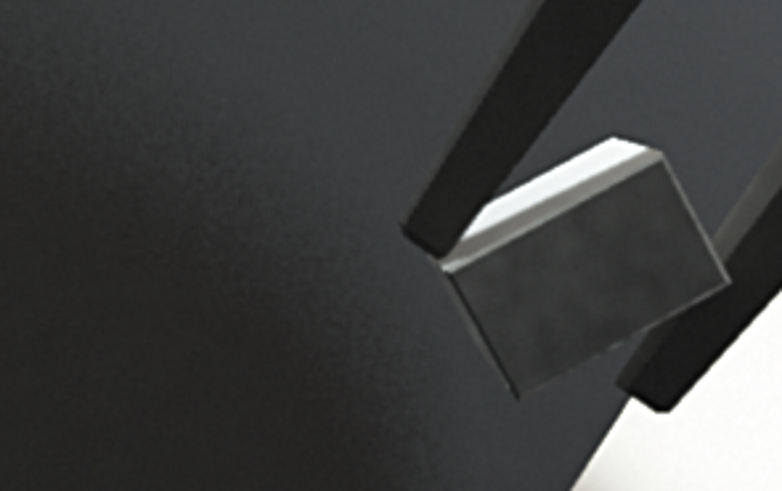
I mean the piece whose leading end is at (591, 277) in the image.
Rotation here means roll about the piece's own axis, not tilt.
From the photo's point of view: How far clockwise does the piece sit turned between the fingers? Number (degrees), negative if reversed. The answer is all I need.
25
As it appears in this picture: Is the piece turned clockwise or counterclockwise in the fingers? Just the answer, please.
Clockwise
